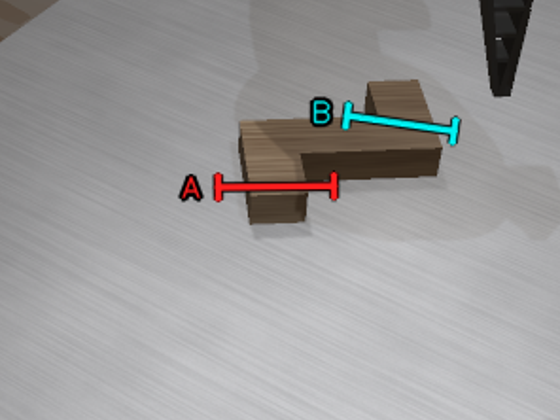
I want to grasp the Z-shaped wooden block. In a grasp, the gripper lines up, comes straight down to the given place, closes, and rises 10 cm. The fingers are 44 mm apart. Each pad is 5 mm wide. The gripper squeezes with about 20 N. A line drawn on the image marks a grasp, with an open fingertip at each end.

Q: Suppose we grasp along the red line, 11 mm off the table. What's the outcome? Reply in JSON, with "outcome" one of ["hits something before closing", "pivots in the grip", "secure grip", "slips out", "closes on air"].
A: {"outcome": "secure grip"}
